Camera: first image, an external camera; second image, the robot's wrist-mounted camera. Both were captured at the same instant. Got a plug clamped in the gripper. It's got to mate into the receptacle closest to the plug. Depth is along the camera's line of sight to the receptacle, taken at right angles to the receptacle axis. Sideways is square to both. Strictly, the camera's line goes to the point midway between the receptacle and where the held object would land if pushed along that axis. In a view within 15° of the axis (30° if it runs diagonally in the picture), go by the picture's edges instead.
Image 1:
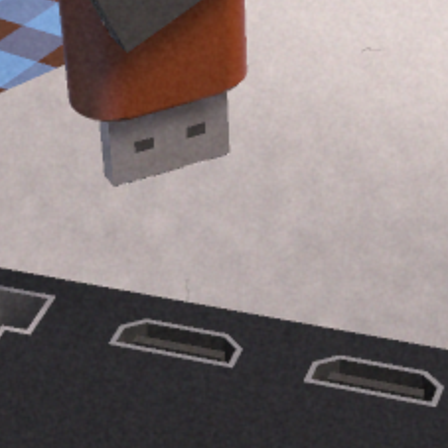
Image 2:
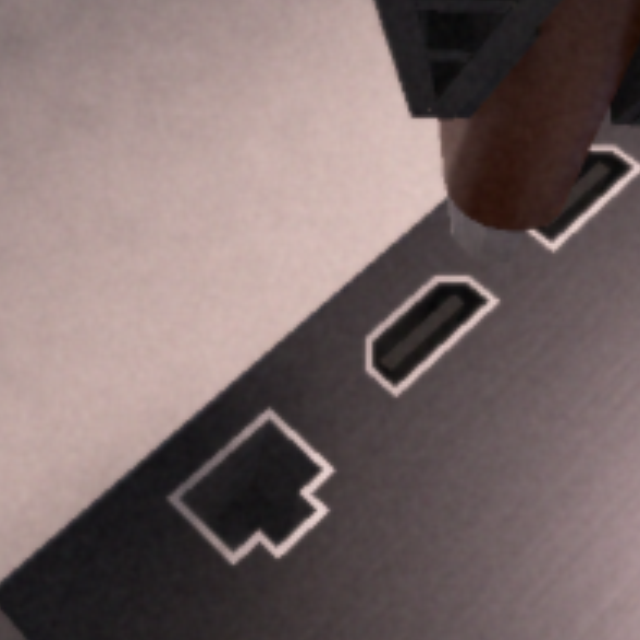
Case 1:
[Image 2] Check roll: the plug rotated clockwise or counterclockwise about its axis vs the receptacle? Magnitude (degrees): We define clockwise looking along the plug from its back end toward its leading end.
43.9 degrees counterclockwise
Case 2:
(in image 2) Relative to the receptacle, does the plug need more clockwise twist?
Yes.
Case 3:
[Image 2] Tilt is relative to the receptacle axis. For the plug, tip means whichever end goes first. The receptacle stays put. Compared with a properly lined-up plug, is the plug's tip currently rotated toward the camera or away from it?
The tip is rotated 1.8° away from the camera.
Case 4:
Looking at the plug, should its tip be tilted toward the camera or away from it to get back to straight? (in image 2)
toward
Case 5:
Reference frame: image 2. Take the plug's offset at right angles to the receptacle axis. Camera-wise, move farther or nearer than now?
Farther
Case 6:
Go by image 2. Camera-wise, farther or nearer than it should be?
Nearer
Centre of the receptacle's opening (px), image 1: x=178, y=341
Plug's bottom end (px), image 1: x=164, y=162
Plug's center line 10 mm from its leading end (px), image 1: x=158, y=81
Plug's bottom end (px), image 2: x=473, y=190
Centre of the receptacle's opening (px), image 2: x=424, y=327
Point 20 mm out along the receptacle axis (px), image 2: x=470, y=213
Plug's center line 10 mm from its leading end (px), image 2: x=499, y=119
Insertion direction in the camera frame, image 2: [-0.01, 0.60, 0.80]
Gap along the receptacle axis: 24.5 mm
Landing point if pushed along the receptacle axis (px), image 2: x=416, y=333
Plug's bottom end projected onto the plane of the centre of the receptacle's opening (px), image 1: x=170, y=339
